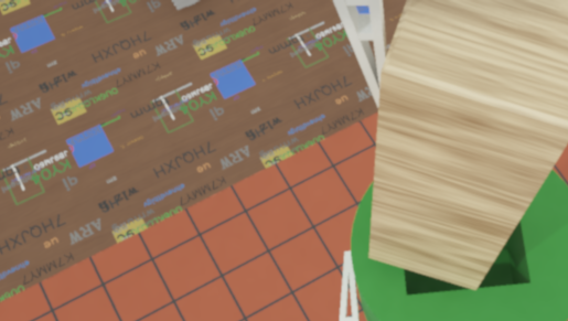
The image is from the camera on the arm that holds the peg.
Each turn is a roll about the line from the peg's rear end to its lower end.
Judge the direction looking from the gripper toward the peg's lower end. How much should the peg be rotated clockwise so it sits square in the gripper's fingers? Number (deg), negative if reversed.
-16

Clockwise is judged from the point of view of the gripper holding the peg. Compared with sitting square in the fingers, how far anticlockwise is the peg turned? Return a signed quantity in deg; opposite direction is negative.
-16

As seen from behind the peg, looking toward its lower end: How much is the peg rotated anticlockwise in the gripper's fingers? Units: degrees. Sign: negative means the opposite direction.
-16
